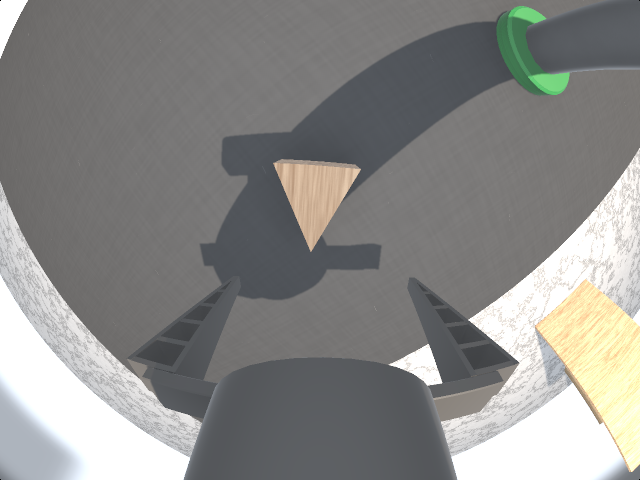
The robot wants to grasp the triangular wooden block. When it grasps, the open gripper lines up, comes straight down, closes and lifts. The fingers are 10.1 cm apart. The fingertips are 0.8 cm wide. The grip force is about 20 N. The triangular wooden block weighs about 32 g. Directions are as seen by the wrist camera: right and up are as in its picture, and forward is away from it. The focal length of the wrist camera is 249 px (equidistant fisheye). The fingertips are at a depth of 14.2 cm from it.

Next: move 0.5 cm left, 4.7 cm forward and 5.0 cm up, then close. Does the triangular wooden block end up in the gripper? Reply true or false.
true
